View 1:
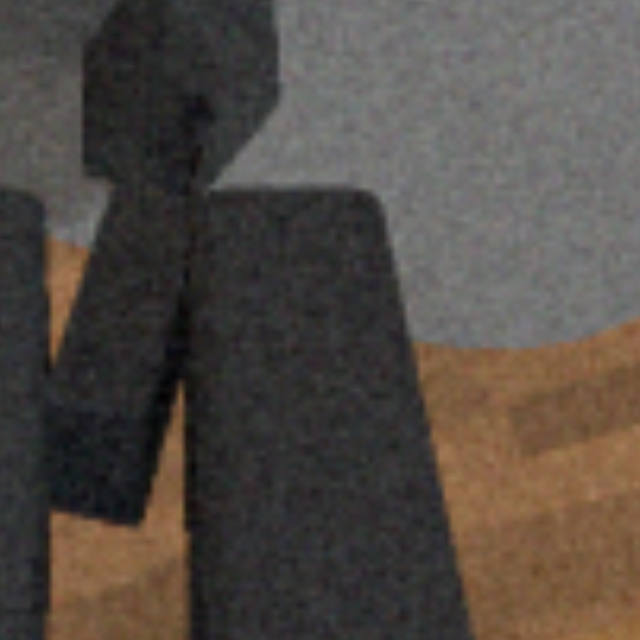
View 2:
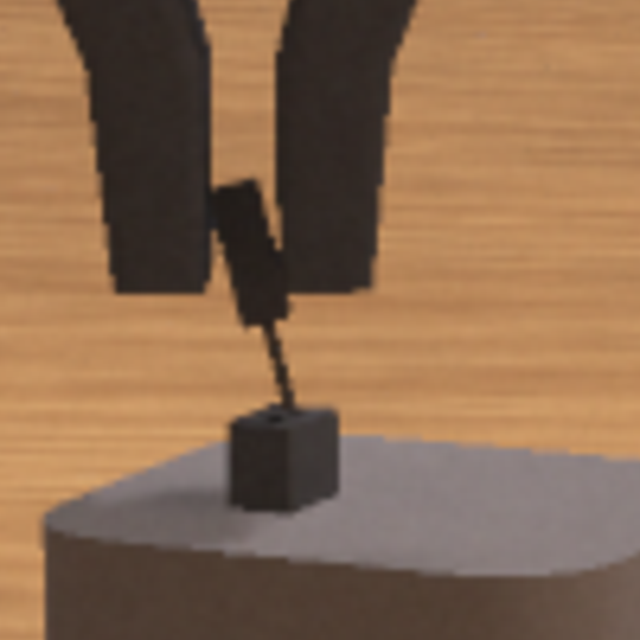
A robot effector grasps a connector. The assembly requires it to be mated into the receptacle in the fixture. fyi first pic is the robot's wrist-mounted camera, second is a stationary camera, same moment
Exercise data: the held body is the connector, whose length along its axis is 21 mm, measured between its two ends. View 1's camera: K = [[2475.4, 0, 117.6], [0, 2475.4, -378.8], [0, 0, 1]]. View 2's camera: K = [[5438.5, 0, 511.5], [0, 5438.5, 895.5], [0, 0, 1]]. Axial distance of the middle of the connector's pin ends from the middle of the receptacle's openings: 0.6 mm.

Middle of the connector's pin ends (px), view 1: [194, 128]
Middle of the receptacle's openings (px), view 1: [180, 136]
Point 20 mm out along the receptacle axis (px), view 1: [188, 497]
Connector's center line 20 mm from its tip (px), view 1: [97, 447]
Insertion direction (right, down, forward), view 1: [0.00, -0.66, 0.76]
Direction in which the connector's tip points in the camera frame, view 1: [0.24, -0.54, 0.81]
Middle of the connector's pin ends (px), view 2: [289, 406]
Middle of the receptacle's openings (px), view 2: [282, 415]
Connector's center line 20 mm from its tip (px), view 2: [234, 194]
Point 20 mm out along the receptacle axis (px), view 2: [278, 198]
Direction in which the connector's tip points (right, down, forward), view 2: [0.25, 0.96, 0.16]
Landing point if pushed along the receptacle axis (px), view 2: [289, 412]
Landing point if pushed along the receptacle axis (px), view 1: [194, 119]
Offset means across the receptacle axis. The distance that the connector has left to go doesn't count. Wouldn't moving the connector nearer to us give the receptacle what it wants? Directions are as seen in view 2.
Yes
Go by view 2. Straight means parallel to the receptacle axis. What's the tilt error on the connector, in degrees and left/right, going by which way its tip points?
14° right
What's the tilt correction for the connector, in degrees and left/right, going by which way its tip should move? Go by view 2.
14° left
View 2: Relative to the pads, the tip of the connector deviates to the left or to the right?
Right
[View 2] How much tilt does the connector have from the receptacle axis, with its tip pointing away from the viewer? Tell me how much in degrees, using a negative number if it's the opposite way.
-8
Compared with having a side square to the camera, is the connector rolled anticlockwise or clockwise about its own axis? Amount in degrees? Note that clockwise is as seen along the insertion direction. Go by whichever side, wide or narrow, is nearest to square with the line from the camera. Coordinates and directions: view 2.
Unclear from this view: probably between 38° clockwise and 22° anticlockwise. A closer look or another angle would help.
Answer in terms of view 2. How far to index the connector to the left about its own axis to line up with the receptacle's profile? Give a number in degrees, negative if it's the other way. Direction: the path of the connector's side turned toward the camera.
26
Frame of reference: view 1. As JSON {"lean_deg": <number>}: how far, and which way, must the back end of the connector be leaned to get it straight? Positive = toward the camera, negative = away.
{"lean_deg": -8}
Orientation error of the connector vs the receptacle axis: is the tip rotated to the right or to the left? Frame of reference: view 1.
Right
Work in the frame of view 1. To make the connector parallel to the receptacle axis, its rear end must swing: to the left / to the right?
Right
